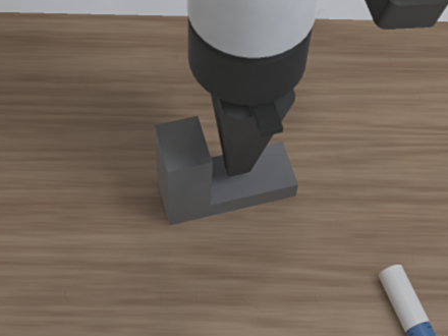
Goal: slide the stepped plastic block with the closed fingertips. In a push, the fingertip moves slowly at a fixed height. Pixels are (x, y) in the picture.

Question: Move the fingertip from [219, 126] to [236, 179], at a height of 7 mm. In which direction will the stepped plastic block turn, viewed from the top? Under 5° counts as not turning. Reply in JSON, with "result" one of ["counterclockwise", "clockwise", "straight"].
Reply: {"result": "clockwise"}

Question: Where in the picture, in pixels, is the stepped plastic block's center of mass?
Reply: [204, 174]

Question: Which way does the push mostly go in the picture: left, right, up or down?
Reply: down
